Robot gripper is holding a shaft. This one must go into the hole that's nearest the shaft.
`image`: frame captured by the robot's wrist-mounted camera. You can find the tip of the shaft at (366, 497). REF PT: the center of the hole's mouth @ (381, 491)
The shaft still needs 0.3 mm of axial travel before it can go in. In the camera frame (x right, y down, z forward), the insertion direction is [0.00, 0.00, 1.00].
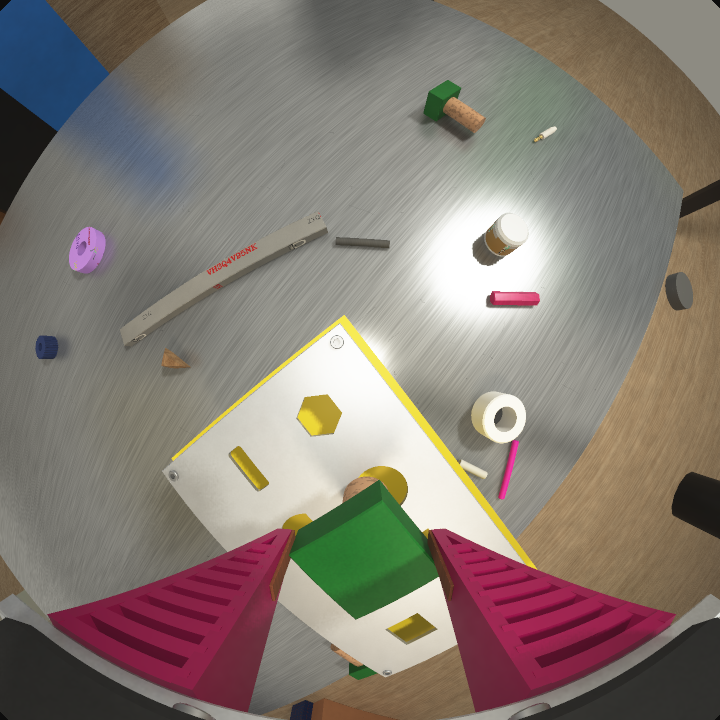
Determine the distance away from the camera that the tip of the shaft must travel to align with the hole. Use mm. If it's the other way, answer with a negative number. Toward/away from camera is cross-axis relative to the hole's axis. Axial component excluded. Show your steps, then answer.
Tip at (366, 497), hole at (381, 491)
Gap along the axis ≈ 0.3 mm
Pushed straight in, it lands at (366, 497)
Its miss has a component of 4.9 px away from the camera
Scale that way ≈ 2.15 px/mm
Offset = 4.9 / 2.15 = 2.3 mm
Answer: -2.3
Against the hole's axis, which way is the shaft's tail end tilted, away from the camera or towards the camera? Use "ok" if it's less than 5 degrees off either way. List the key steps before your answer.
If it were straight, the shaft would be seen about 25° from end-on
It's seen about 24° from end-on
Its tail end leans 25 - 24 = 1° towards the camera, so its tip points away from the camera
Answer: ok
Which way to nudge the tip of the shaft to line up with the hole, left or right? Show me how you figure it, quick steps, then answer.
Tip at (366, 497), hole at (381, 491)
Gap along the axis ≈ 0.3 mm
Pushed straight in, it lands at (366, 497)
Its miss has a component of 15.0 px left
Scale that way ≈ 2.43 px/mm
Offset = 15.0 / 2.43 = 6.2 mm
Answer: Right
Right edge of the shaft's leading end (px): (389, 495)
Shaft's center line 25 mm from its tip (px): (367, 526)
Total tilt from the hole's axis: 1 degree
